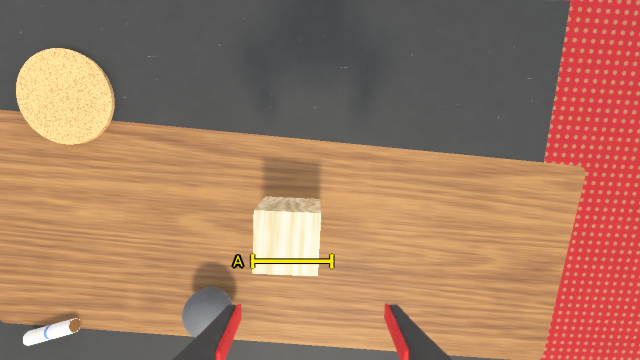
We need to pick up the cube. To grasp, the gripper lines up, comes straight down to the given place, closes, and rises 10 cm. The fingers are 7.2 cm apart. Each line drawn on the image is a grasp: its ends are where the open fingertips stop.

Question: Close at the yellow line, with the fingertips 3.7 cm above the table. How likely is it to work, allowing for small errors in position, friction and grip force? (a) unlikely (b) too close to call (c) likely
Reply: c

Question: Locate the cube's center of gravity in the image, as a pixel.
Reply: (289, 232)
